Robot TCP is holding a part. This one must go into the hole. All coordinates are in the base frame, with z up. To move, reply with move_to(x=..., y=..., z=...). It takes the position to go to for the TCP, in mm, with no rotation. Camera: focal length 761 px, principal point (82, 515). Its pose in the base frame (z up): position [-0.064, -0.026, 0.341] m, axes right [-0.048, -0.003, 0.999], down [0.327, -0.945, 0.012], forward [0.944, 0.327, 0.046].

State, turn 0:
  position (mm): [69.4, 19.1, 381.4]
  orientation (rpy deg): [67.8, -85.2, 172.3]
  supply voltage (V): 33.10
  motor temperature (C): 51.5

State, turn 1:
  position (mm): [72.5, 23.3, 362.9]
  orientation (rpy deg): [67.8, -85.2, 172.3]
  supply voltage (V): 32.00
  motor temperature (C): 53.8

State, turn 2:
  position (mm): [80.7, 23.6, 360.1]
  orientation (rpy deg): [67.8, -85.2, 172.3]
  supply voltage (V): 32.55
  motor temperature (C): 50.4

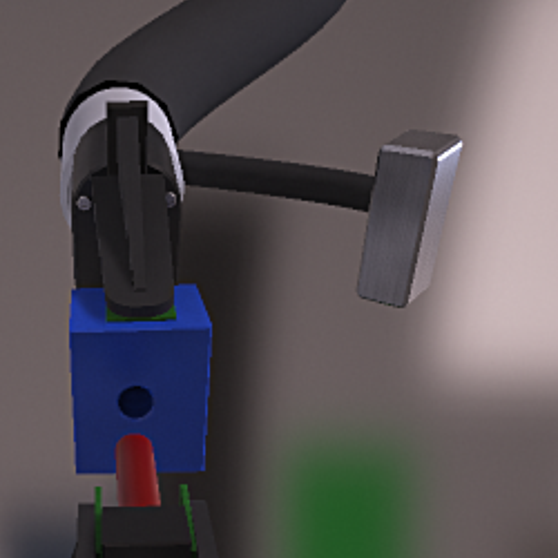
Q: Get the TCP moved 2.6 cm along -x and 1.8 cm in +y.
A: move_to(x=54.7, y=41.6, z=360.1)
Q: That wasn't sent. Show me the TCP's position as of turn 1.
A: [72.5, 23.3, 362.9]
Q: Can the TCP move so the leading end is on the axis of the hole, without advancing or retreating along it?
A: move_to(x=81.0, y=23.2, z=361.9)
